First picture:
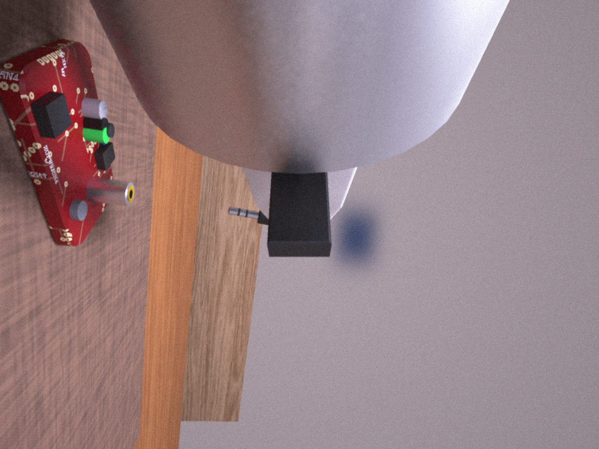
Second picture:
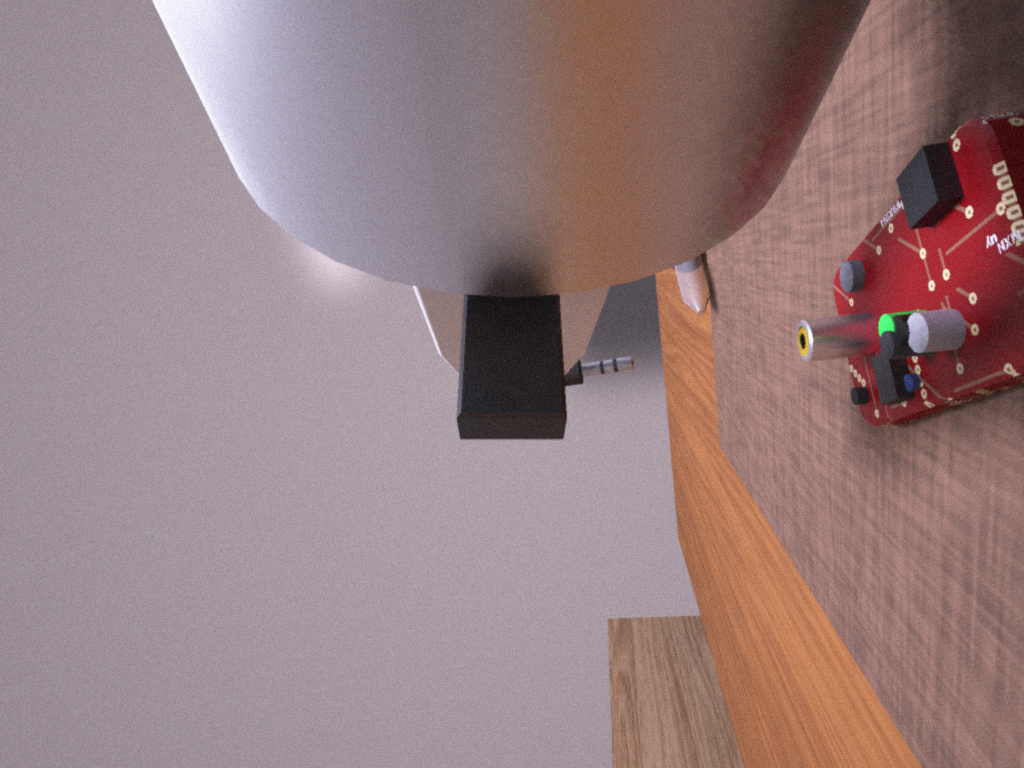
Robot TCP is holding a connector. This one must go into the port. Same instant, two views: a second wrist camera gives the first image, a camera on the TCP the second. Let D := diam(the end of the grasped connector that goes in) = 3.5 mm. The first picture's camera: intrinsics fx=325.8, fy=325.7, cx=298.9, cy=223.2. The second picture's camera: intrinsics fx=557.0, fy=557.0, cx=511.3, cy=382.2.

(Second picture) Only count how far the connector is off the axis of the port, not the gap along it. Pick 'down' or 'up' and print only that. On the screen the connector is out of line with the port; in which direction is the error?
down

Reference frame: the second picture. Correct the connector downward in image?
No

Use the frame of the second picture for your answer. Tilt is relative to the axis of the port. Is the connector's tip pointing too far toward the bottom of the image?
No

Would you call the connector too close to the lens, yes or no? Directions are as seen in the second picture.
No

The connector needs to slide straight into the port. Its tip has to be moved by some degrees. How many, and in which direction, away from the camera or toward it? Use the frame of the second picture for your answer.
5 degrees, away from the camera.

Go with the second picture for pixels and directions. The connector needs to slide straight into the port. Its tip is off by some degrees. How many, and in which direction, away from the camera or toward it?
5 degrees, toward the camera.
